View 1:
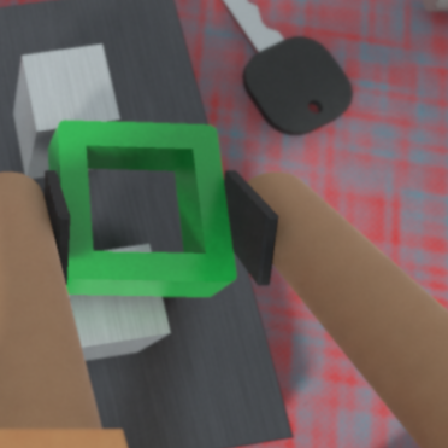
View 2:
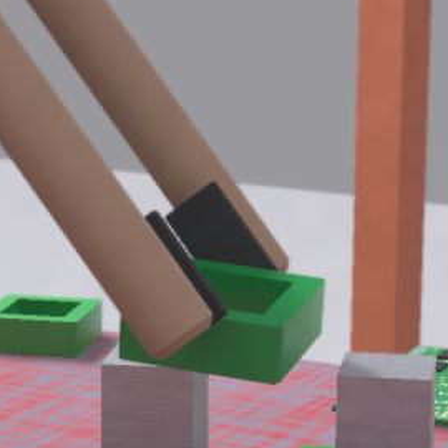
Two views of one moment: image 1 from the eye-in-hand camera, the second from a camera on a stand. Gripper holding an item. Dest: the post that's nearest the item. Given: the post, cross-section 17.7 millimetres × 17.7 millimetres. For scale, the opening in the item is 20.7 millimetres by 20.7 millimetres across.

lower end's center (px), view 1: [128, 218]
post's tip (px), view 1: [115, 294]
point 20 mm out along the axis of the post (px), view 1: [135, 273]
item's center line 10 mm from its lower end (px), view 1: [143, 200]
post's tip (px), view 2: [156, 354]
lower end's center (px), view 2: [222, 345]
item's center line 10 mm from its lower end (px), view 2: [225, 295]
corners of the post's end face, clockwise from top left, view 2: [120, 341], [208, 345], [193, 368], [100, 363]
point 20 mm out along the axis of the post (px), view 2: [156, 252]
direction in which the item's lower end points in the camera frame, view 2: [-0.07, 0.96, 0.29]
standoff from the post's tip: 3.7 mm
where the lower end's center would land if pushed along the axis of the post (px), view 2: [222, 364]
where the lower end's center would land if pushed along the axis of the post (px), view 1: [125, 223]
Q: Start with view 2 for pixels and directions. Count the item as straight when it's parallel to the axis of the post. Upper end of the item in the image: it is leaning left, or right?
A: right
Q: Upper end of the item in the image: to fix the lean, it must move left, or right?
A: left
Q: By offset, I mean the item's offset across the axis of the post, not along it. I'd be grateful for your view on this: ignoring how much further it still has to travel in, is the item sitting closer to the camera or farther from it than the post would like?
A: closer
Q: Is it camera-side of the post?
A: Yes.
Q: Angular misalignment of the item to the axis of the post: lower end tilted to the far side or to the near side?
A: far side
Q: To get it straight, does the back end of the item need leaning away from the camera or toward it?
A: Away from the camera
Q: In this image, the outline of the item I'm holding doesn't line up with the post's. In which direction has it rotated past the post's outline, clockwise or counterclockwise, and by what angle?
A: Clockwise, 8.9°.
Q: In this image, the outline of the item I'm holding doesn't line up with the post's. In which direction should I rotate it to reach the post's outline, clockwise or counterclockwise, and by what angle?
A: Counterclockwise, 8.9°.
